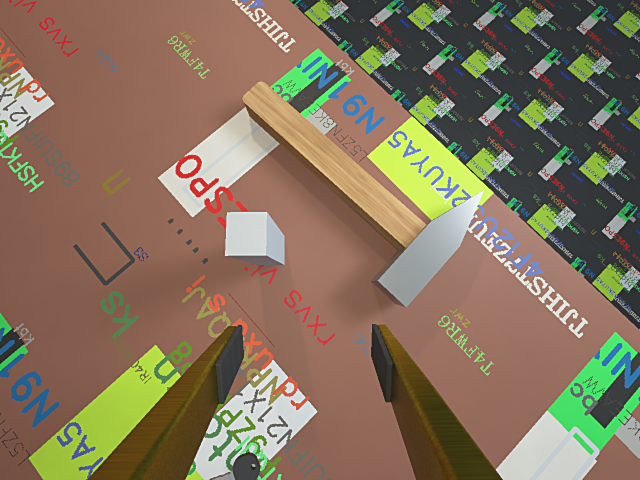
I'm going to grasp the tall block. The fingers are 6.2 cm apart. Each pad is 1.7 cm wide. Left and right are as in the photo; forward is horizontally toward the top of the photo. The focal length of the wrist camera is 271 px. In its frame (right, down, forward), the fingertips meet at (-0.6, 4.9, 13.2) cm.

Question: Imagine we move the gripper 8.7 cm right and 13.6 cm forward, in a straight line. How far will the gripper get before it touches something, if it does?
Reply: All the way

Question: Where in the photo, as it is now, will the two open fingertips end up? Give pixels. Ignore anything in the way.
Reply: (407, 89) and (517, 88)

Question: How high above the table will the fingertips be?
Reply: 9.3 cm
